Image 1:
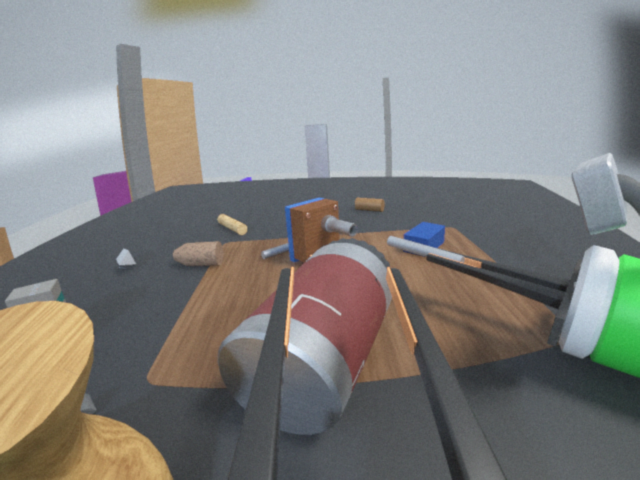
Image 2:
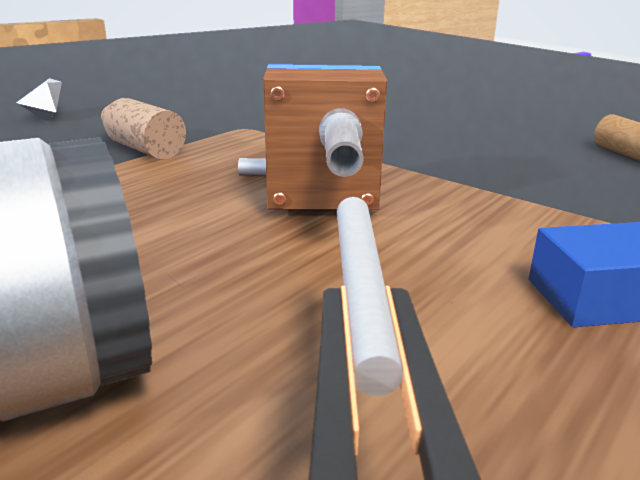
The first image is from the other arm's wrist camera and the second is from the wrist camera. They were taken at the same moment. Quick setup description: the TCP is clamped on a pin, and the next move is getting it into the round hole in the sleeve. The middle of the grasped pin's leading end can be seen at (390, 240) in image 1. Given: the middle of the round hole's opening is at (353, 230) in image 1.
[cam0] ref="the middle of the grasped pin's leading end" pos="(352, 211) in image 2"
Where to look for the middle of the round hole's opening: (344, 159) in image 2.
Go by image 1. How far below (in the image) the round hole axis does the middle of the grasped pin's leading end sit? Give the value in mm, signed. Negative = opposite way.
0
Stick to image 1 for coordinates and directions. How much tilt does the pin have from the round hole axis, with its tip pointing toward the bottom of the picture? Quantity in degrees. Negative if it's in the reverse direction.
0
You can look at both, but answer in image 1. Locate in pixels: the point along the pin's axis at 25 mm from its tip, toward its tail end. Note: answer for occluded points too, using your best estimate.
(413, 247)
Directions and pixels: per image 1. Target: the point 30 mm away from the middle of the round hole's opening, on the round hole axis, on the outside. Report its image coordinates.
(377, 237)
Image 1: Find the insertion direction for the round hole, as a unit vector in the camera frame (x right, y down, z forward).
[-0.66, -0.22, 0.71]
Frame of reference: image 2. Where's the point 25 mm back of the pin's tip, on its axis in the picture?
(359, 253)
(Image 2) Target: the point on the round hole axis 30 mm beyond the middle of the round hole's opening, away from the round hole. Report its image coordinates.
(349, 191)
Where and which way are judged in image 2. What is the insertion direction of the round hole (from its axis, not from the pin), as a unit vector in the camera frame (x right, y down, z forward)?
[-0.02, -0.44, 0.90]
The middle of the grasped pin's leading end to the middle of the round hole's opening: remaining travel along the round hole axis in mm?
45 mm
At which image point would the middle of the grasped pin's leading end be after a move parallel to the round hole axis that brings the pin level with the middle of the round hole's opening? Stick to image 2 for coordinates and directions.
(344, 159)
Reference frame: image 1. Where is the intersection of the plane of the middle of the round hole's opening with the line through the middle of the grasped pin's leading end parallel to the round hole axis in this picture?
(353, 230)
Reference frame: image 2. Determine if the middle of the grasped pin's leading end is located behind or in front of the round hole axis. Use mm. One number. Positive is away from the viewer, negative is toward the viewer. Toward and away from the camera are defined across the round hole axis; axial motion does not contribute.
0
